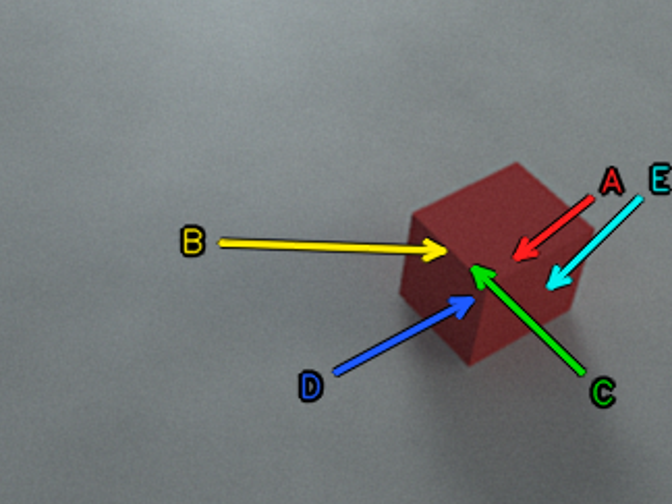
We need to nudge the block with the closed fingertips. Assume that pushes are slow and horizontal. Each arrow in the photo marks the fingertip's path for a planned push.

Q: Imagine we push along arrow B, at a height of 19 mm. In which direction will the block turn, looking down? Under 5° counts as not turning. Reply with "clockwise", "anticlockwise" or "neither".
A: neither

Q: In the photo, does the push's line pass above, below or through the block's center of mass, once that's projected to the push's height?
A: Through it

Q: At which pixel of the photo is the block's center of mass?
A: (493, 262)

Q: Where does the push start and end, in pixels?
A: From (221, 242) to (442, 250)
